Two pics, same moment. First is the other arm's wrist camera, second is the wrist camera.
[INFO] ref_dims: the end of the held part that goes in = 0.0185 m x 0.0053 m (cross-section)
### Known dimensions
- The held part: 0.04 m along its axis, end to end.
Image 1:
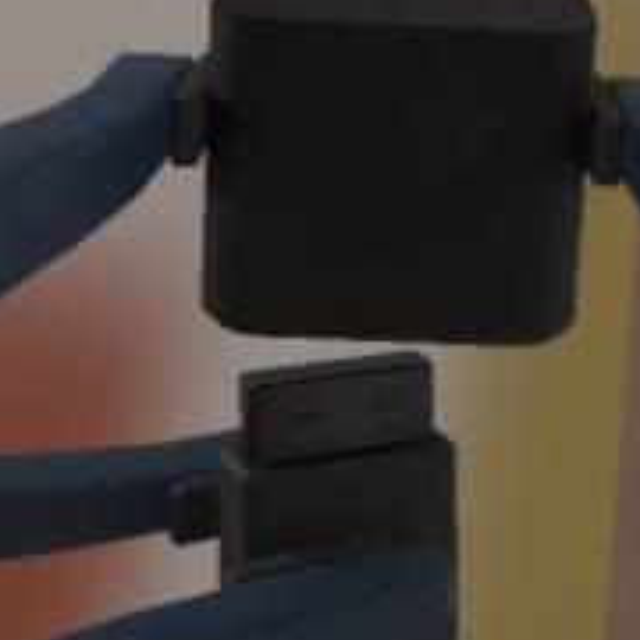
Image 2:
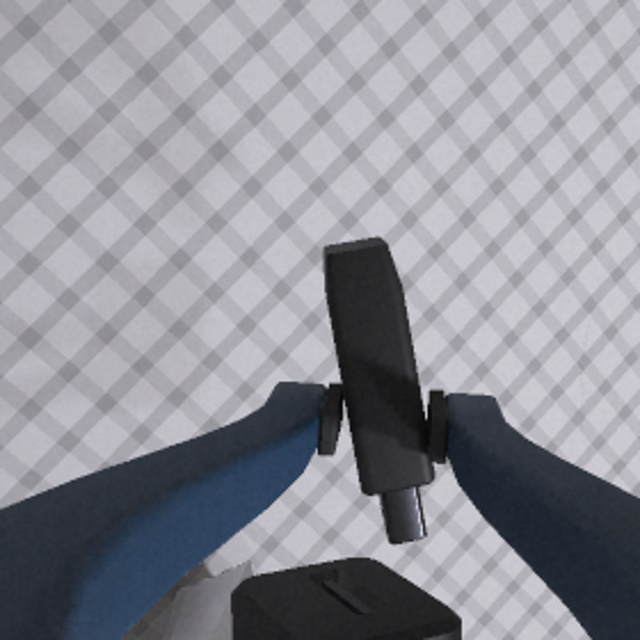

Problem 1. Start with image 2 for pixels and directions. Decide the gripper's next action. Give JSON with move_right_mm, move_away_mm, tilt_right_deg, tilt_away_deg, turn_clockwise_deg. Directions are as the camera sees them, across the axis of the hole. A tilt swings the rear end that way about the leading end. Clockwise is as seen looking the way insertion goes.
{"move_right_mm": -8.2, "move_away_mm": 3.3, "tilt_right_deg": 9, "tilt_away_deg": 0, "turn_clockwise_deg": -22}
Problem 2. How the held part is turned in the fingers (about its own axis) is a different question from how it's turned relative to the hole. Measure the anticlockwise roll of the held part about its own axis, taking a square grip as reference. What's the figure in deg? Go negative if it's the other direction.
5
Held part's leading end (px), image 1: [337, 366]
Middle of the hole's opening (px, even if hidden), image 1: [410, 285]
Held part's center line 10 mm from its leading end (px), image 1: [338, 468]
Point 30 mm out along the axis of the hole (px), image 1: [394, 582]
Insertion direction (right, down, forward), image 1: [0.06, -0.98, -0.20]
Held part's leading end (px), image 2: [403, 521]
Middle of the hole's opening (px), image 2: [347, 590]
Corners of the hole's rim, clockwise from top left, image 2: [304, 574], [338, 568], [393, 608], [357, 616]
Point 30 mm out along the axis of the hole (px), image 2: [342, 386]
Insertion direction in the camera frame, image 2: [0.02, 0.99, 0.11]
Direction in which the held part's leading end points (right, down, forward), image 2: [0.17, 0.98, 0.12]
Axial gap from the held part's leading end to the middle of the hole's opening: 11 mm
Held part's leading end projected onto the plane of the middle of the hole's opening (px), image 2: [404, 597]
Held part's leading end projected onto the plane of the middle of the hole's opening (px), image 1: [342, 258]
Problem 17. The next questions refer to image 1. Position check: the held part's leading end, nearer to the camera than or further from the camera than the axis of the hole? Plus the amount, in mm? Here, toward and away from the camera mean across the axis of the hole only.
6 mm further
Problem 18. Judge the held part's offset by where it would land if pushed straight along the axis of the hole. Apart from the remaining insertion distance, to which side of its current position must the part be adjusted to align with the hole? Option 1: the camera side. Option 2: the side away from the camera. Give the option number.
1
